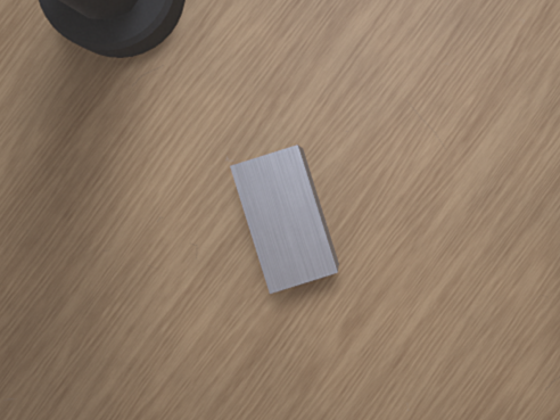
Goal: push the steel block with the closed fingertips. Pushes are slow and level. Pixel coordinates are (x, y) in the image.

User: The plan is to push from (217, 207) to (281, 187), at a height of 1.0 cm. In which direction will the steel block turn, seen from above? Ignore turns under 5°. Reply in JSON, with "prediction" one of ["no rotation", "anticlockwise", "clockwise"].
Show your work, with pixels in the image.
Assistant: In the image, it goes mostly right.
The center of mass is at (287, 217).
The push's line passes above the center of mass.
Pushing right, above the center of mass, turns it clockwise.
Answer: {"prediction": "clockwise"}
